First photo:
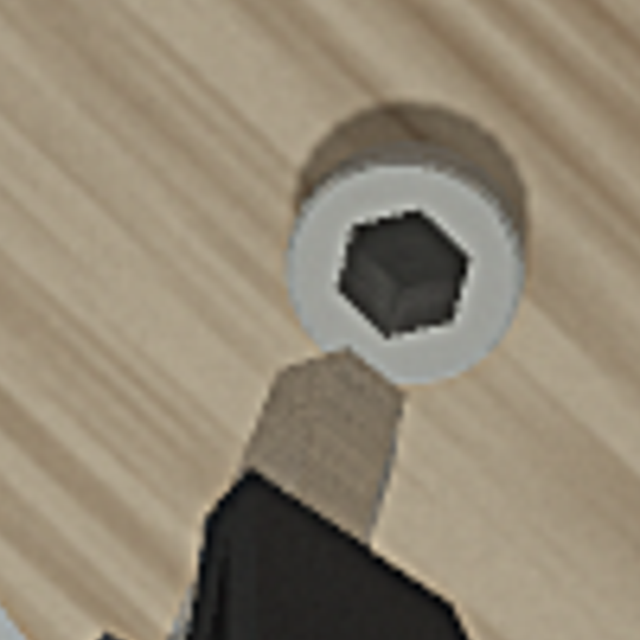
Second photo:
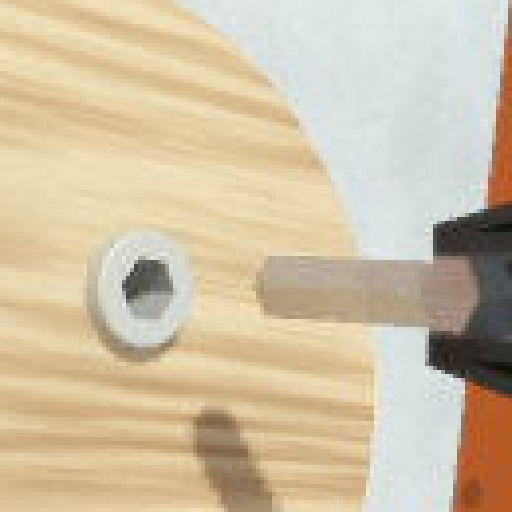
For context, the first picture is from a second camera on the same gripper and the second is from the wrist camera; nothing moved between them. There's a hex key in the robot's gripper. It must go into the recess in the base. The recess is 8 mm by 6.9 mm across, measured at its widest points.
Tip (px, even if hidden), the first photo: x=337, y=412
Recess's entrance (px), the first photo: x=402, y=274
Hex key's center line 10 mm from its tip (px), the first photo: x=312, y=484
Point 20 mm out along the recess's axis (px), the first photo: x=359, y=395
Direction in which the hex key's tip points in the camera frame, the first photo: [0.14, -0.35, 0.92]
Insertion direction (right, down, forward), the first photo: [0.15, -0.35, 0.92]
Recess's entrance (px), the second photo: x=149, y=289
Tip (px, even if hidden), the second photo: x=276, y=286
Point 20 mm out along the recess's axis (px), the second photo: x=265, y=295
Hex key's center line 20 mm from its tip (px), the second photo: x=409, y=293
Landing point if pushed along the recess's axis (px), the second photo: x=152, y=281
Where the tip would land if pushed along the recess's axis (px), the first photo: x=386, y=282
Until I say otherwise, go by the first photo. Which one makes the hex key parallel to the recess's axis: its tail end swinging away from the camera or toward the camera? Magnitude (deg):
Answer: 0.2 degrees away
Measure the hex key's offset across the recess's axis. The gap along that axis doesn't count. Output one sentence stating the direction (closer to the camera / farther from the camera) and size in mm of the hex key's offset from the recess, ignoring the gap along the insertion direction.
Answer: The hex key is 0.8 mm farther from the camera.
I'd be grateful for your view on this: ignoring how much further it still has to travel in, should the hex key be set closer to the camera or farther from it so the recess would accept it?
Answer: closer
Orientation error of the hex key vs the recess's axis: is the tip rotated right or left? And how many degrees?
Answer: 0.3 degrees left
